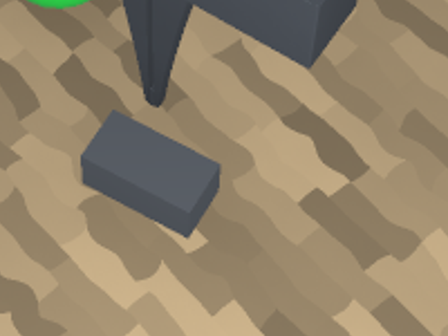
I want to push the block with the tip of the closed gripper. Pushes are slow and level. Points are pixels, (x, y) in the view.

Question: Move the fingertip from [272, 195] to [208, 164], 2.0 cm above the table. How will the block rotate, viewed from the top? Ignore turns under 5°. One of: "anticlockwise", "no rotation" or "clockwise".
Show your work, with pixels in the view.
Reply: In the view, it goes mostly left.
The center of mass is at [150, 173]. Projected to the push's height, it's at [150, 164].
The push's line passes above the center of mass.
Pushing left, above the center of mass, turns it counterclockwise.
Answer: anticlockwise
